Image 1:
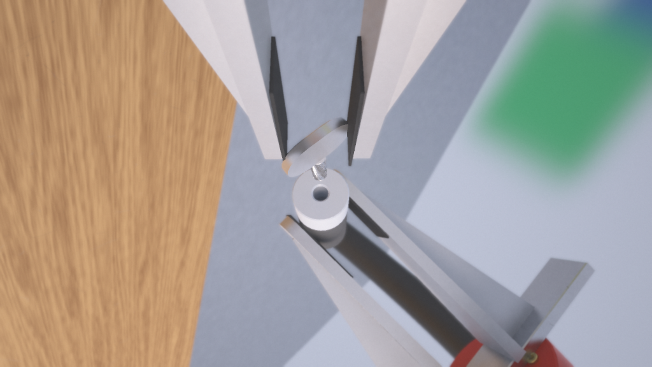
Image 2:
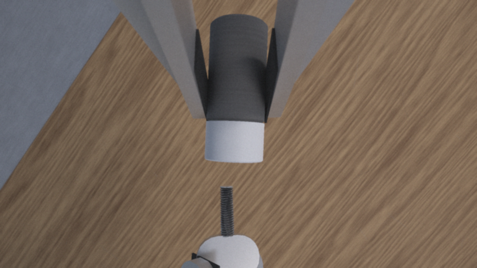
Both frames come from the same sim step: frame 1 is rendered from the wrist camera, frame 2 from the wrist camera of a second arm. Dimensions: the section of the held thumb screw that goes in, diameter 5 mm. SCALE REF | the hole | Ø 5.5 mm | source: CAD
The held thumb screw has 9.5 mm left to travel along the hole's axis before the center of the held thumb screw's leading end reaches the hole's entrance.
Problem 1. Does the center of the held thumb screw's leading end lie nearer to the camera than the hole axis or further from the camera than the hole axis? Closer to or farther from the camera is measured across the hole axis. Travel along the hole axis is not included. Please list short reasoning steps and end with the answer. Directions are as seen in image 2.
Image 2: tip at x=226, y=186, hole at x=233, y=160
Image 1: tip at x=319, y=174, hole at x=320, y=192
Let g be the gap along the axis, d the offset away from image 2's camera, and s the offset to the right in image 2
s ≈ -2.2 mm
In image 2 it looks 9.3 mm out along the axis: 1.0 g - 0.08 d = 9.3
In image 1 it looks 6.2 mm out along the axis: 0.34 g + 0.72 d - 0.6 s = 6.2
Solving: g = 9.5 mm, d = 2.3 mm
Answer: further
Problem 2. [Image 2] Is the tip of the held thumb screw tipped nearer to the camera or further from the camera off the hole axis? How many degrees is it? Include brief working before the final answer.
Tip at x=226, y=186
20 mm back along its center line: x=227, y=243
If it were straight, that would be at x=224, y=242
The difference has a component of 1.4 px nearer to the camera
At about 1.02 px/mm, that's 1.4 / 1.02 = 1.4 mm
Its back end leans asin(1.4 / 20) = 4° that way, so its tip points further from the camera
Answer: further, 4°
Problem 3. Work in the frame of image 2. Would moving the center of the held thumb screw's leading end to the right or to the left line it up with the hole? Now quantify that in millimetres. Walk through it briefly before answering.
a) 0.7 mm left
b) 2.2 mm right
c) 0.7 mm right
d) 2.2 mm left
Tip at x=226, y=186, hole at x=233, y=160
Gap along the axis ≈ 9.5 mm
Pushed straight in, it lands at x=227, y=159
Its miss has a component of 6.2 px to the left
Scale that way ≈ 2.83 px/mm
Offset = 6.2 / 2.83 = 2.2 mm
Answer: b
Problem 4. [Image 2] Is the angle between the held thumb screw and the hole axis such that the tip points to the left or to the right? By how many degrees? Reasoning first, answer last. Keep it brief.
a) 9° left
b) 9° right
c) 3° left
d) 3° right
Tip at x=226, y=186
20 mm back along its center line: x=227, y=243
If it were straight, that would be at x=224, y=242
The difference has a component of 3.5 px to the right
At about 2.83 px/mm, that's 3.5 / 2.83 = 1.2 mm
Its back end leans asin(1.2 / 20) = 3° that way, so its tip points to the left
Answer: c
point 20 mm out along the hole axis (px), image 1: x=318, y=170
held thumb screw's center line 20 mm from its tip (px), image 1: x=317, y=153
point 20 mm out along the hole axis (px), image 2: x=231, y=217
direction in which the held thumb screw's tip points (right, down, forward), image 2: [-0.02, -1.00, 0.08]
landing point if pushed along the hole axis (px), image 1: x=320, y=184
